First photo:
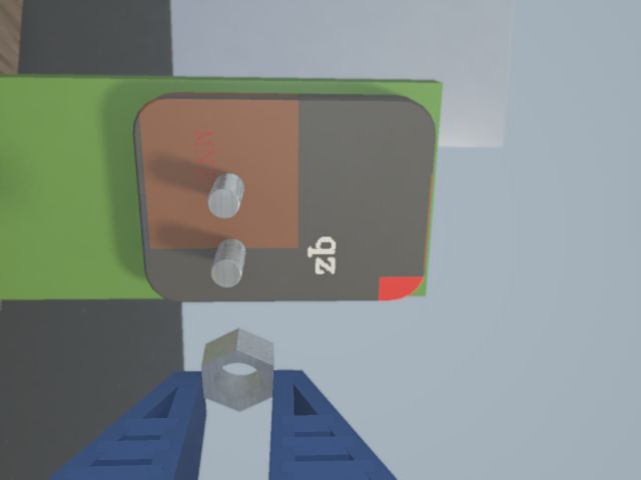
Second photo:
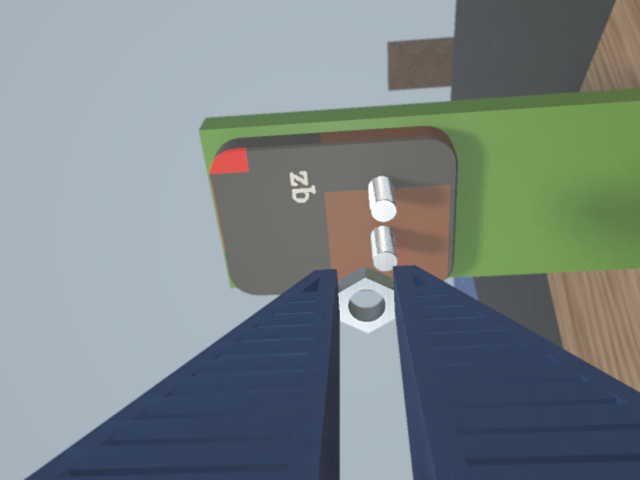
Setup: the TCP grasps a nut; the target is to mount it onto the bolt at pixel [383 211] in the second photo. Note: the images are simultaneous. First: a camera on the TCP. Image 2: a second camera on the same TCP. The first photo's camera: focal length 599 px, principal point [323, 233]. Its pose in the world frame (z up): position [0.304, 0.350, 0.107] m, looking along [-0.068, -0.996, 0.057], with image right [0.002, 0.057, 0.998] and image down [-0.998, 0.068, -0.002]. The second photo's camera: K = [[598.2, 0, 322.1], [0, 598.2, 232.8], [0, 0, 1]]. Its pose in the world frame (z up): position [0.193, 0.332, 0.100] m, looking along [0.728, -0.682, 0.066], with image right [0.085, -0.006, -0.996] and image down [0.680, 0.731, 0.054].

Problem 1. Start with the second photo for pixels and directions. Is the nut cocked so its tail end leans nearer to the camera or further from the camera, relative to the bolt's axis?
Nearer

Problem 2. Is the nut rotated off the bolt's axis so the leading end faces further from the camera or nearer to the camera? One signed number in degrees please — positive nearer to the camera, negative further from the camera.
-9
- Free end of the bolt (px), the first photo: [226, 273]
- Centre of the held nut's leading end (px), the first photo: [240, 357]
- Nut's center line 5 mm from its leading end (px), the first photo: [238, 381]
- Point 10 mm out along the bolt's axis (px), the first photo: [220, 296]
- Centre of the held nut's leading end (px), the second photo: [366, 292]
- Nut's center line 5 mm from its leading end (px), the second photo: [366, 305]
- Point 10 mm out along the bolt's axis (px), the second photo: [386, 234]
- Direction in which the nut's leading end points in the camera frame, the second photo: [0.04, -0.39, 0.92]
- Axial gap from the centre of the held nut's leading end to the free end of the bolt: 30.0 mm
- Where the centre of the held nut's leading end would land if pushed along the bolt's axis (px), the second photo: [361, 211]
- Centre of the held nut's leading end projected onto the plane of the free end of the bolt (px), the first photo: [252, 275]

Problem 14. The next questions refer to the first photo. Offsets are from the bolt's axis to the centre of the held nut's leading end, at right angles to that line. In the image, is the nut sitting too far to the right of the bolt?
Yes
